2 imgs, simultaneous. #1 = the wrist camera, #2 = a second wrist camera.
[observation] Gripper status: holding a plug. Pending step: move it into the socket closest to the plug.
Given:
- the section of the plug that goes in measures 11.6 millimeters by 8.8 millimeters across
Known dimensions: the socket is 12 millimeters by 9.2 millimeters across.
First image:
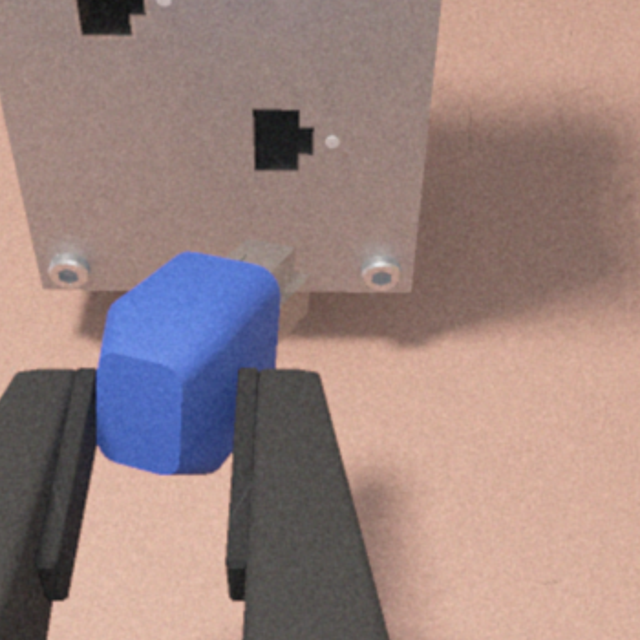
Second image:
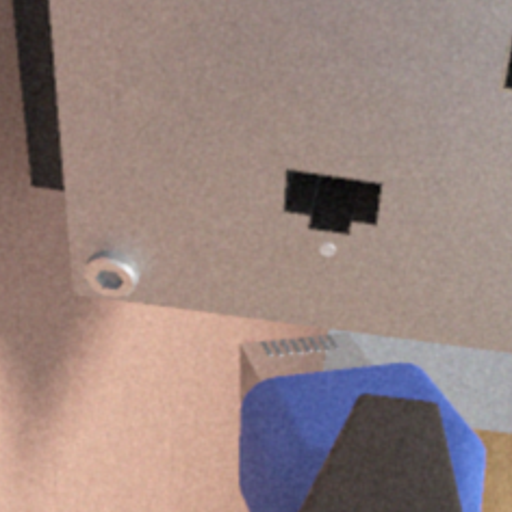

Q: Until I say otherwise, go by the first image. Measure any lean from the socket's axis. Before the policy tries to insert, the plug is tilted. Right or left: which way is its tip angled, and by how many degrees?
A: Right, 20 degrees
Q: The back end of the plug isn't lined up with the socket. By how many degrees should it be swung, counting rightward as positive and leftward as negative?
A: +20°
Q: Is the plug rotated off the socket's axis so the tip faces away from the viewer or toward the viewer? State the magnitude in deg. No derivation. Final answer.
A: 23° away
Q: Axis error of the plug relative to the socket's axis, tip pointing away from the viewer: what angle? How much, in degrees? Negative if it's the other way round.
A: 23
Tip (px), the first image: [269, 284]
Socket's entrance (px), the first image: [276, 140]
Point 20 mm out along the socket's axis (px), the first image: [272, 231]
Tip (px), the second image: [293, 364]
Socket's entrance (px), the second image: [332, 197]
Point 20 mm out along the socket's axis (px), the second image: [308, 303]
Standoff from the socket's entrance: 29.9 mm
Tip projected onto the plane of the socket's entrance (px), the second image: [331, 196]
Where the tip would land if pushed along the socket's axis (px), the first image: [275, 141]
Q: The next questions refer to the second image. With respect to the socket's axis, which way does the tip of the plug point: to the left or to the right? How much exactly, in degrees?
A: 20° left
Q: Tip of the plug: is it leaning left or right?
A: Left.
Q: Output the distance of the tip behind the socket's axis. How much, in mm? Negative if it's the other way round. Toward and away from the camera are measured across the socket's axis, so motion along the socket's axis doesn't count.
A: -0.1
